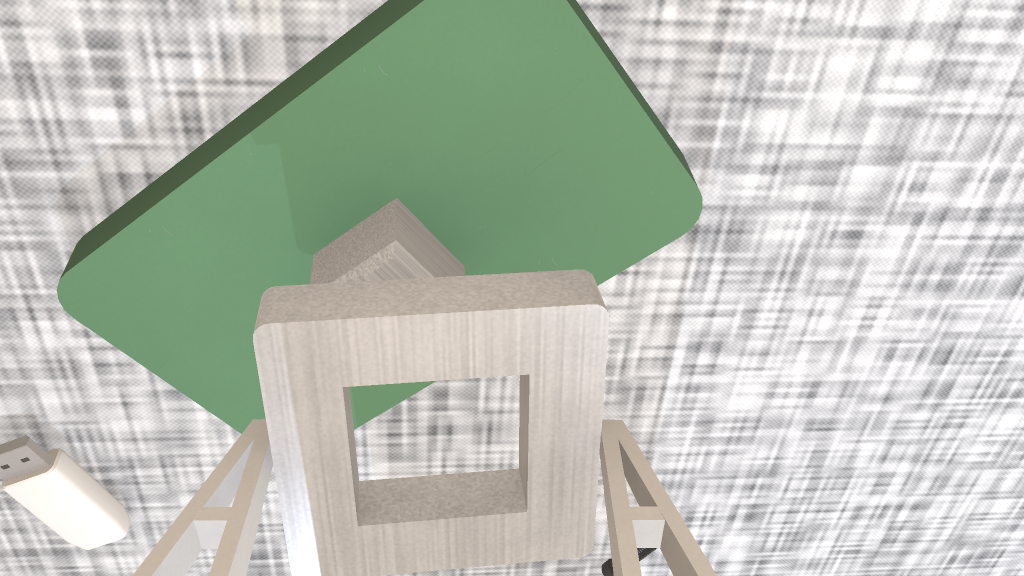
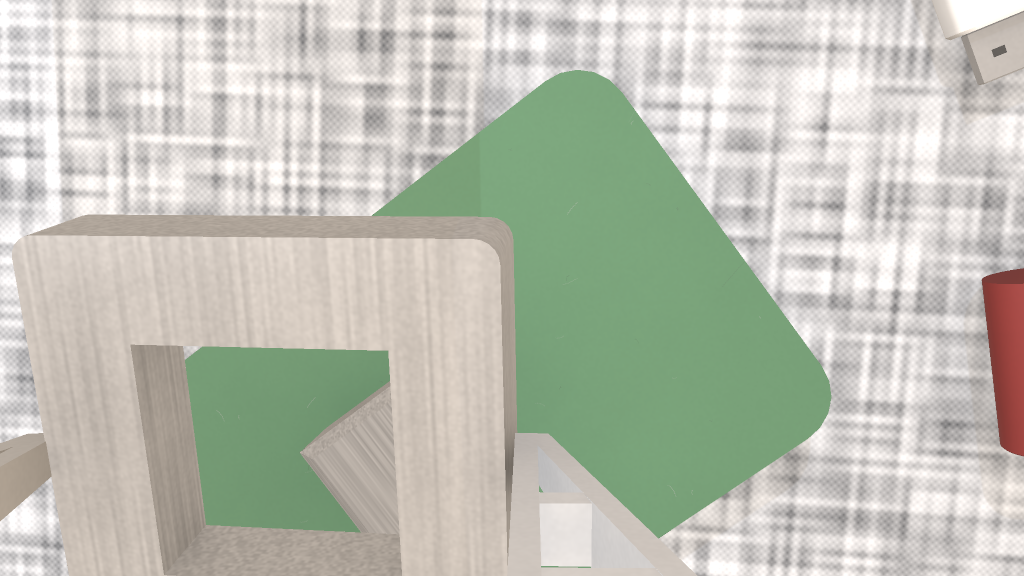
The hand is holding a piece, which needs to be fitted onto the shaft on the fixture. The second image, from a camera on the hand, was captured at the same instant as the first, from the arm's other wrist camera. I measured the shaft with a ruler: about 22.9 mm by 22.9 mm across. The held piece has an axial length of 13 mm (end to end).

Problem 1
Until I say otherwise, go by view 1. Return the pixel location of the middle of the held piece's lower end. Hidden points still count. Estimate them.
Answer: (436, 410)
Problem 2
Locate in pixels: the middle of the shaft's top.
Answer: (388, 310)
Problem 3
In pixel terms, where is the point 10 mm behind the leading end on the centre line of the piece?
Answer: (439, 443)
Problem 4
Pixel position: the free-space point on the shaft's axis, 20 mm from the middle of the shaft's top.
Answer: (386, 380)
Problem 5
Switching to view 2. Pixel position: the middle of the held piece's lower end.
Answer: (303, 426)
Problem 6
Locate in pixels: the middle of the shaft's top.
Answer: (394, 473)
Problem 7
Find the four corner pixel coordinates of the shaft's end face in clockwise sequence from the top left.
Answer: (312, 459), (404, 392), (476, 486), (384, 551)
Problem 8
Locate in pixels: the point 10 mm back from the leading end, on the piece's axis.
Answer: (277, 459)
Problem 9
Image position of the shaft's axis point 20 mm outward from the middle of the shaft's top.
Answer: (362, 519)
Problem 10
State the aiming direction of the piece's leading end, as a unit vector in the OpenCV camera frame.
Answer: [0.12, -0.28, 0.95]
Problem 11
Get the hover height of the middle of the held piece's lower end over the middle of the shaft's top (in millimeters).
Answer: 16.8 mm
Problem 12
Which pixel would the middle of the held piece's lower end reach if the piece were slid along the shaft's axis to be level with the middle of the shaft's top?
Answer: (337, 398)
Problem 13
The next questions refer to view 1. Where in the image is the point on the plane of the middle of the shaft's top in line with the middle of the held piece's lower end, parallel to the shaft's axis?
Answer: (435, 352)
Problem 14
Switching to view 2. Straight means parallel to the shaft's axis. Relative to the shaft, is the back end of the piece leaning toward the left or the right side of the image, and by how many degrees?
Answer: Toward the left side, 2 degrees
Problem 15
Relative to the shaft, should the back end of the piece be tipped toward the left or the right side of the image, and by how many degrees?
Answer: Toward the right side, 2 degrees
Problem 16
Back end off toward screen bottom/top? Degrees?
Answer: Toward screen bottom, 9°
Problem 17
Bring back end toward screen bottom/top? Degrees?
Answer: Toward screen top, 9°
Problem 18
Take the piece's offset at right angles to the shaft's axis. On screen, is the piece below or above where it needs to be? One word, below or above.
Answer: above
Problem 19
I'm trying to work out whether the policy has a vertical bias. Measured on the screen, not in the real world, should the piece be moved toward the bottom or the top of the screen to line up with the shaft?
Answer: Bottom
